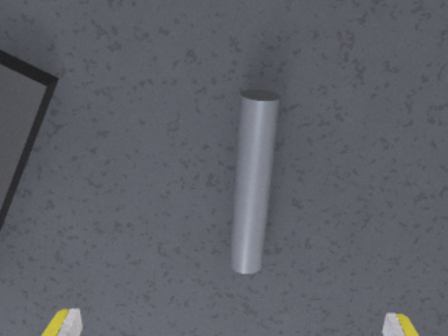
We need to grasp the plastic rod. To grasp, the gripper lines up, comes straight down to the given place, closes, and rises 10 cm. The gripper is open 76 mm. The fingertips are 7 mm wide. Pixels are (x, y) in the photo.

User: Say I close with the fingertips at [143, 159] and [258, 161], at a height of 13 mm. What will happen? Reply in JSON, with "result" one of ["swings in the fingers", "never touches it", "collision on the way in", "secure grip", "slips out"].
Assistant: {"result": "collision on the way in"}
